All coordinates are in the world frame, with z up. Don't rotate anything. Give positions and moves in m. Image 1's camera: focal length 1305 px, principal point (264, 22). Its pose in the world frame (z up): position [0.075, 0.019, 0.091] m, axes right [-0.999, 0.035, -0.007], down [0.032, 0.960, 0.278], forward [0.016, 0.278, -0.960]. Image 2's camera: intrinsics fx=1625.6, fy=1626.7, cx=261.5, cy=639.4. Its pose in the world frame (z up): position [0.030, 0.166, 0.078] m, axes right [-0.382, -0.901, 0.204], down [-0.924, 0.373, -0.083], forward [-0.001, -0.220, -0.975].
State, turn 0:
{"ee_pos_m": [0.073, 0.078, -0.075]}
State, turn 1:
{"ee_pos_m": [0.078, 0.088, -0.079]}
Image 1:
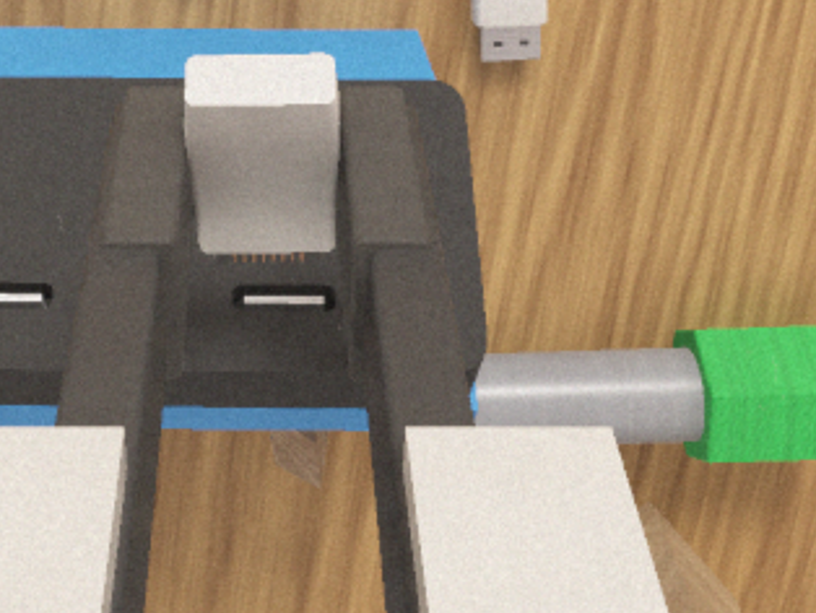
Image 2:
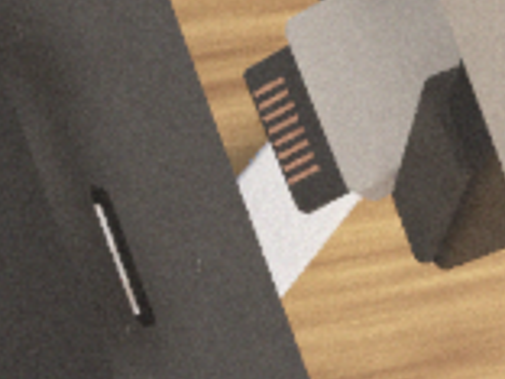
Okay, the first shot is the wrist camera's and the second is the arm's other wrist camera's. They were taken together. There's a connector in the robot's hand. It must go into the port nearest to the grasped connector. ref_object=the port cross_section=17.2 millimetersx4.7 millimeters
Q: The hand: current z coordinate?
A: -0.079
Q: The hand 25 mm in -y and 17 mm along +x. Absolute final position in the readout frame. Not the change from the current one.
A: [0.095, 0.063, -0.079]
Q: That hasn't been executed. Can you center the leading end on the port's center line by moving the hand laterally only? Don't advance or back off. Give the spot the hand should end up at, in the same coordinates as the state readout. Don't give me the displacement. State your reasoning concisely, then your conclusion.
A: Now at [0.078, 0.088, -0.079]
Move by [-0.003, -0.001, -0.002]
x: 0.078 - 0.003 = 0.075
y: 0.088 - 0.001 = 0.087
z: -0.079 - 0.002 = -0.081
Answer: [0.075, 0.087, -0.081]
